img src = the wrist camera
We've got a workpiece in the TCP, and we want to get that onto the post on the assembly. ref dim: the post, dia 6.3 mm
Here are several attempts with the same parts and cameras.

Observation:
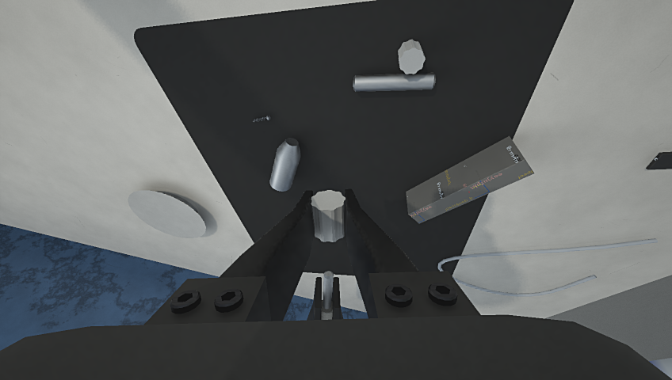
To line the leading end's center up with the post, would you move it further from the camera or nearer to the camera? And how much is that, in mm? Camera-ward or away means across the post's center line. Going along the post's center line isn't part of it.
2 mm further
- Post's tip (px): (328, 273)
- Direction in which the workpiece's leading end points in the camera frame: [0.03, 0.83, 0.56]

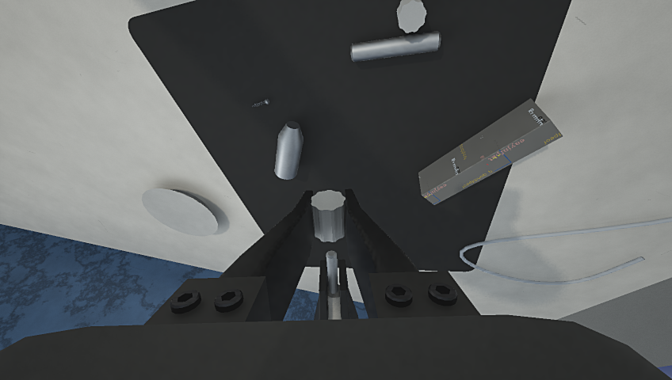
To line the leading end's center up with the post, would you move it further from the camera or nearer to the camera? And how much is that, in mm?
0 mm
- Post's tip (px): (331, 253)
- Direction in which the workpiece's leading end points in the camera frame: [0.03, 0.83, 0.56]

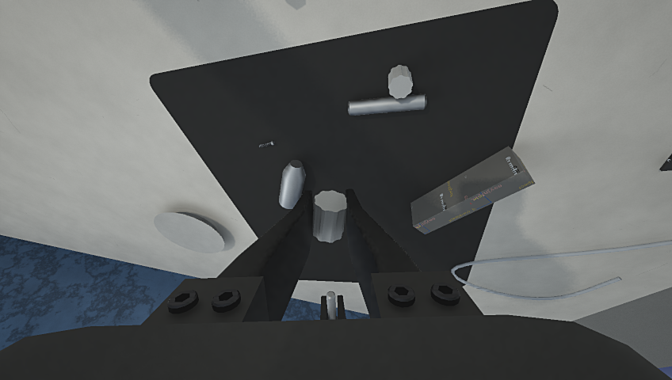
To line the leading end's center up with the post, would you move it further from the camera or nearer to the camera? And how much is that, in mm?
1 mm further
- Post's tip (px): (330, 294)
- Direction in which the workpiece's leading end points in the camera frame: [-0.12, 0.81, 0.57]

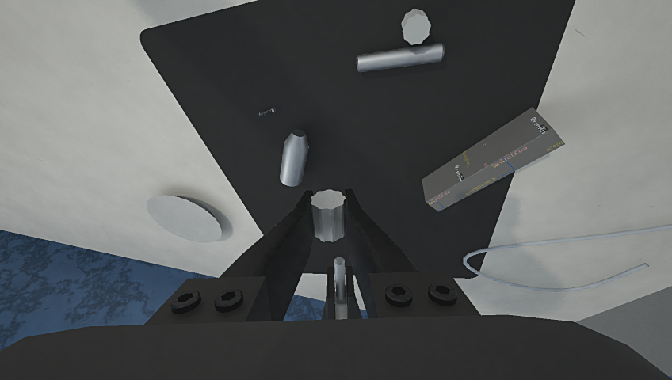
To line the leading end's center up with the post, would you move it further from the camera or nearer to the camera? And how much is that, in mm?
0 mm
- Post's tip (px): (339, 259)
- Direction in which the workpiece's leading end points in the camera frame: [0.03, 0.84, 0.54]

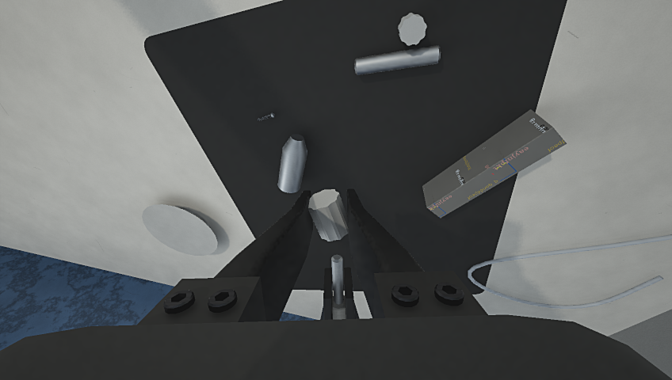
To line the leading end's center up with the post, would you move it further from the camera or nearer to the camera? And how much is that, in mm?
4 mm nearer
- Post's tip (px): (336, 257)
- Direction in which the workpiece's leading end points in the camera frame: [0.32, 0.82, 0.47]

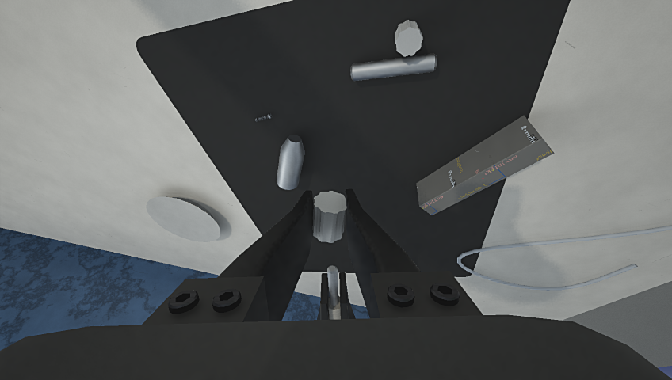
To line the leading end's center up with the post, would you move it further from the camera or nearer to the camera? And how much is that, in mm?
0 mm
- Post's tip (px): (332, 268)
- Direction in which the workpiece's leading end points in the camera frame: [-0.10, 0.79, 0.60]

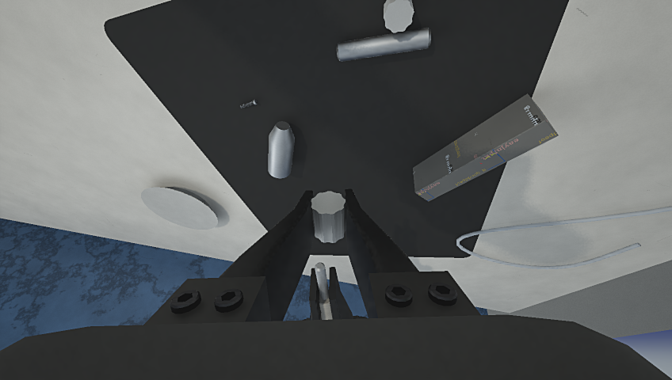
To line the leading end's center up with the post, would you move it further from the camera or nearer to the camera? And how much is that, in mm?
3 mm nearer
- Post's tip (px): (319, 265)
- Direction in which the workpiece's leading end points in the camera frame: [0.03, 0.78, 0.63]

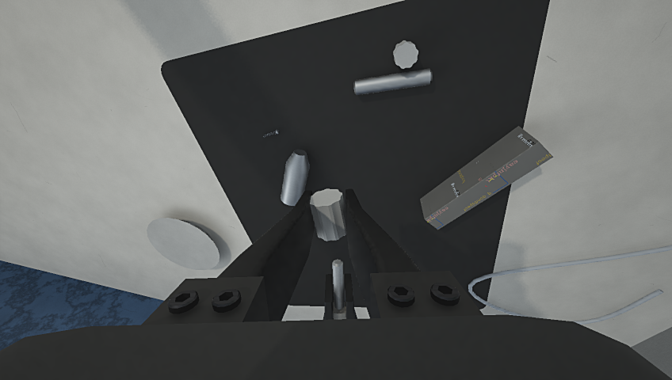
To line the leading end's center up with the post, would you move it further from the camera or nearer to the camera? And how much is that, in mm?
3 mm further
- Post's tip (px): (337, 261)
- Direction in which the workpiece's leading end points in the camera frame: [0.18, 0.87, 0.46]
